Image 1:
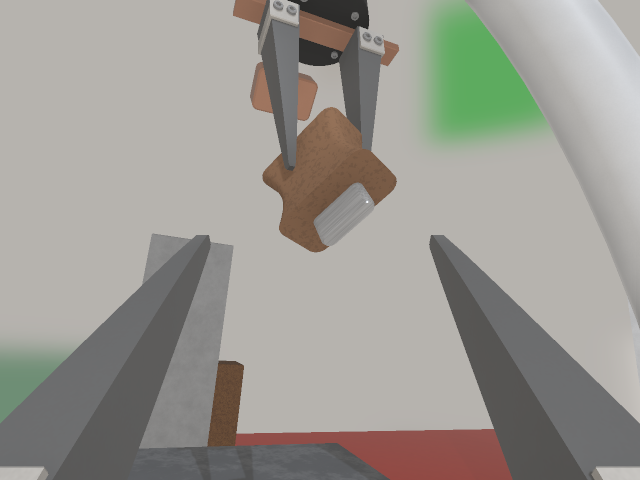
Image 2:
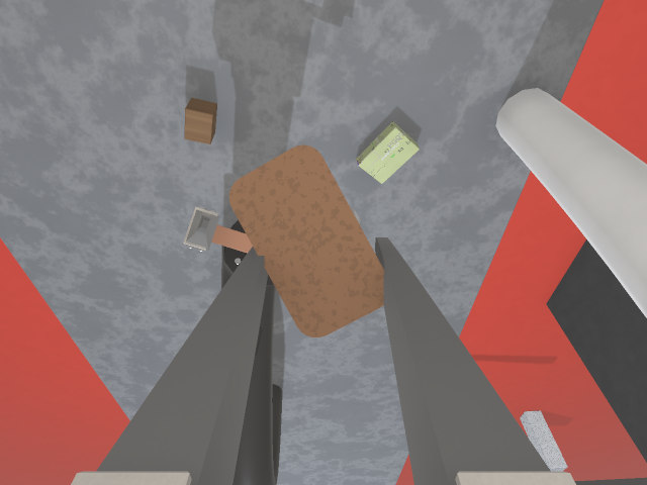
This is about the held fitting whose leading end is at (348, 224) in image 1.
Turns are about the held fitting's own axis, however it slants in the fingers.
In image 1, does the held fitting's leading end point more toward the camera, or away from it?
Toward
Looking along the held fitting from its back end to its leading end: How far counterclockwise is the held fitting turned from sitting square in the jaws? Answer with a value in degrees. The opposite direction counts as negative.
29
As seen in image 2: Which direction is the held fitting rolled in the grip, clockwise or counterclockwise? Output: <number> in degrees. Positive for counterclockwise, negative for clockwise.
29
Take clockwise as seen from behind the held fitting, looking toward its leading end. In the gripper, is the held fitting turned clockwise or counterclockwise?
Counterclockwise
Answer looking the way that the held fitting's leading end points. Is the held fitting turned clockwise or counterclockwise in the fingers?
Counterclockwise
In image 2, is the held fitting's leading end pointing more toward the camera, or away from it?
Away
